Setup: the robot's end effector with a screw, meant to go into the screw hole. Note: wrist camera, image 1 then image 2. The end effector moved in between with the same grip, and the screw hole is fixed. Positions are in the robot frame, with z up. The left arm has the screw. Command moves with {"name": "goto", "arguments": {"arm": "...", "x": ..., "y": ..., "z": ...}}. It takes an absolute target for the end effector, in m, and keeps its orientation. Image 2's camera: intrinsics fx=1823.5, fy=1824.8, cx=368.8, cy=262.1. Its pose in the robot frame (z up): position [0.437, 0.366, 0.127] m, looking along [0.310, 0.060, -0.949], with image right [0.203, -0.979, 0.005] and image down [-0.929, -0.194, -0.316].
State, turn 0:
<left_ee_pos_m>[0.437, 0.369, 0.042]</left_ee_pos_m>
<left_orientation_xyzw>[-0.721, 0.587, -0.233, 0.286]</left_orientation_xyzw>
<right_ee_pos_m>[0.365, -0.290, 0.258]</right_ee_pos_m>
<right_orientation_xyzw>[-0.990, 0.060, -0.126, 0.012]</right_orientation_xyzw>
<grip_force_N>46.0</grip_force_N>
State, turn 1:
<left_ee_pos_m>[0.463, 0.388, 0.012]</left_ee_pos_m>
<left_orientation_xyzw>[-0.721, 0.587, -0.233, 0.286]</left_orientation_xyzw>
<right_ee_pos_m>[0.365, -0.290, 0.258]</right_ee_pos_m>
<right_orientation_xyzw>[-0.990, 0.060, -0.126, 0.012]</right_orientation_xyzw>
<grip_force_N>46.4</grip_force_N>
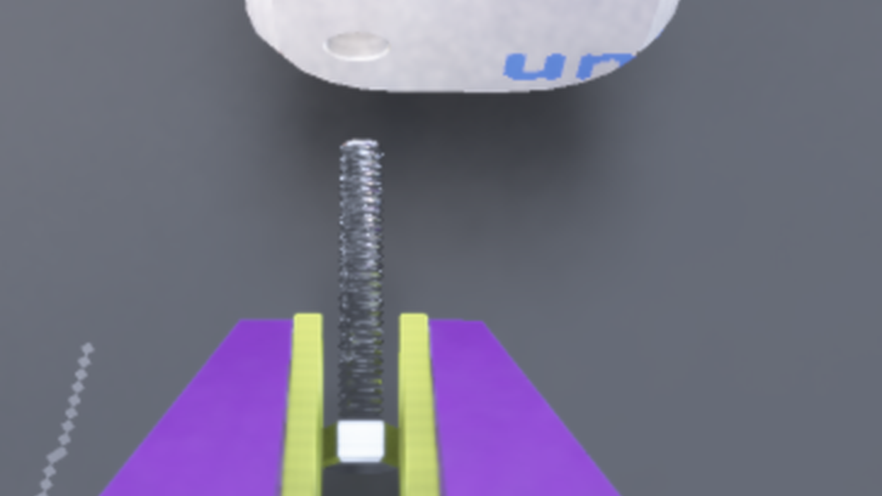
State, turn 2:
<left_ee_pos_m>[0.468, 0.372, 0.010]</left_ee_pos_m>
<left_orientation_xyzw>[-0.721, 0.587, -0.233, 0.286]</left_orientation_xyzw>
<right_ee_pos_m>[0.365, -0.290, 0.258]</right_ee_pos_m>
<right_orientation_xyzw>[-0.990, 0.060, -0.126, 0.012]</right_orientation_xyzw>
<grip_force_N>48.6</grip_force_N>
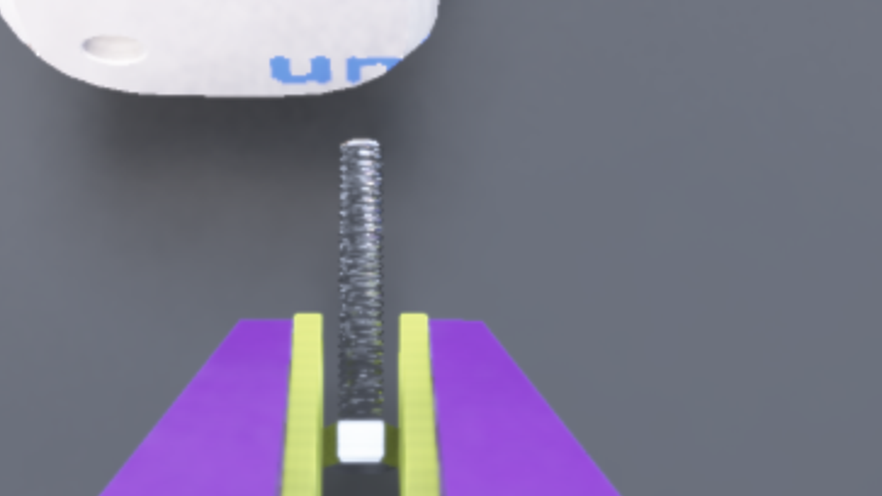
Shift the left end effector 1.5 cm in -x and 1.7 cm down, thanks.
{"name": "goto", "arguments": {"arm": "left", "x": 0.453, "y": 0.372, "z": -0.007}}
